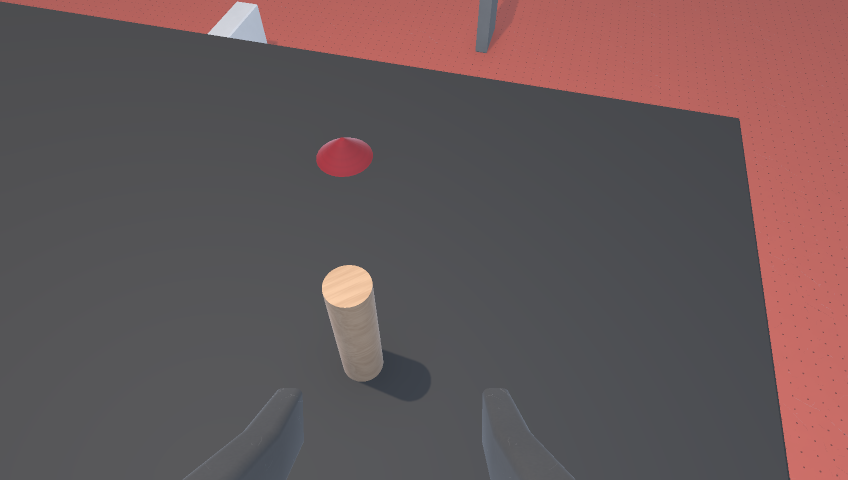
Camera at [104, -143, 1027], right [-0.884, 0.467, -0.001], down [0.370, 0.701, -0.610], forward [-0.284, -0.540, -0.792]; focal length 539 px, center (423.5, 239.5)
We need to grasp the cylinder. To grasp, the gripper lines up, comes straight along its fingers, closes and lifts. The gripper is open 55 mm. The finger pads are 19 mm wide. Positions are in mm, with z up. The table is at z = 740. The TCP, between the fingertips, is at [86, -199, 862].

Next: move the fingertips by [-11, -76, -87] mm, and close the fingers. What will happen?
It's held firmly, and lifts cleanly.

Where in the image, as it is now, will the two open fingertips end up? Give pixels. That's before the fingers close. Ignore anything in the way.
[301, 337] and [408, 337]
